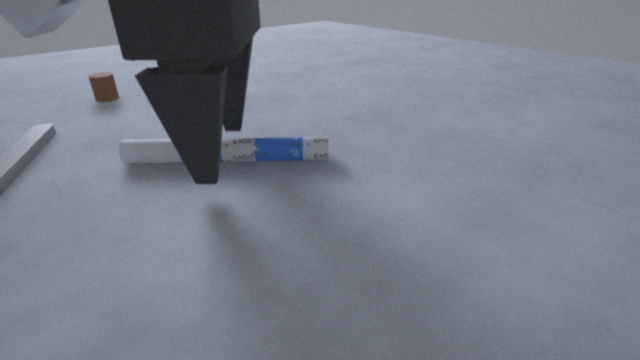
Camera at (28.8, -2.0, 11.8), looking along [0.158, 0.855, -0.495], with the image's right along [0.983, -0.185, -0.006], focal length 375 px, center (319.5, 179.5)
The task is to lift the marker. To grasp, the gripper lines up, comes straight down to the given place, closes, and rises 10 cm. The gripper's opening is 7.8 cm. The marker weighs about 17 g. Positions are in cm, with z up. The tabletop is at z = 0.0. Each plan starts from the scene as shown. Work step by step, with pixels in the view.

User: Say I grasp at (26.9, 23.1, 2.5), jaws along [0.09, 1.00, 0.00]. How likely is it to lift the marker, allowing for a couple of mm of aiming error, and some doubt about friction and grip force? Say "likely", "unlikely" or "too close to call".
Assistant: Open fingertips: (231, 105) and (216, 146)
Their height above the table: 2.5 cm
Way in: clear.
Between the pads: nothing. They close 0.9 cm short of it.
Answer: unlikely

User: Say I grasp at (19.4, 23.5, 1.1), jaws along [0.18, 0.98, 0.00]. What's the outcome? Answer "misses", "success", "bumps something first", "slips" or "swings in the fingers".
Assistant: Open fingertips: (138, 127) and (84, 175)
Their height above the table: 1.1 cm
Way in: clear.
The fingers overlap it by 0.5 cm from their tips.
They meet a corner or a slope.
That's too steep for friction to hold.
Answer: slips
